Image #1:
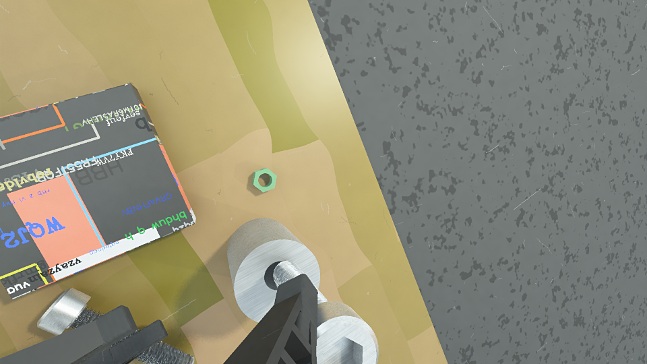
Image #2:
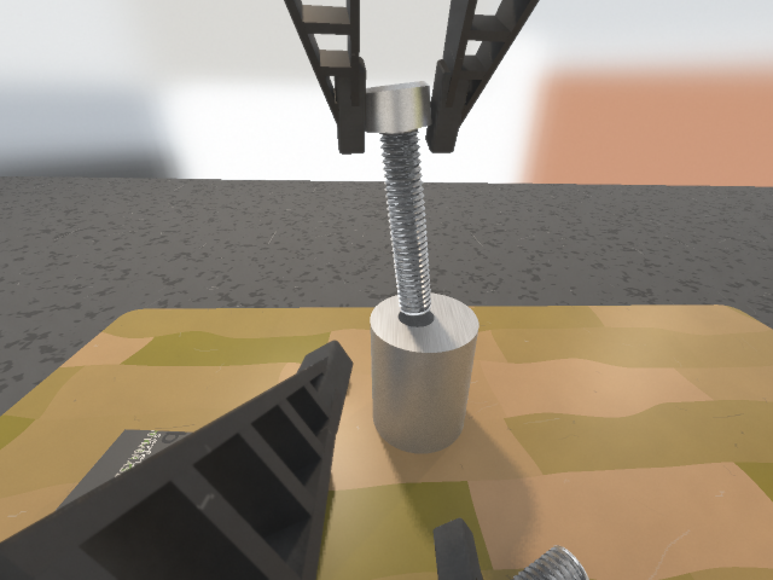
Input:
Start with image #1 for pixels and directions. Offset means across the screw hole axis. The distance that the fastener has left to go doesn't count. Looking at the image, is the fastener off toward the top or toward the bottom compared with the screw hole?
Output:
It's off toward the top of the image.
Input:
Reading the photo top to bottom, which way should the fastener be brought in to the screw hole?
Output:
Toward the bottom
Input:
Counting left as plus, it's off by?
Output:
-3.7 mm
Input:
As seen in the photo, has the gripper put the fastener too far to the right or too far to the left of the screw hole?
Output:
It has put it too far to the right.
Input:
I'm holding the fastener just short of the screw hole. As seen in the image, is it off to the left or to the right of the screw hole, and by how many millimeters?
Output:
To the right, 3.7 mm
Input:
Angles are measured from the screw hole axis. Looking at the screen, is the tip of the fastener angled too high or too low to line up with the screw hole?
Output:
Too low
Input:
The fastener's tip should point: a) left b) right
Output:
a
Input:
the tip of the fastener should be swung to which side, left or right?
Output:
left
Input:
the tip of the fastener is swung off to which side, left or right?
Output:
right
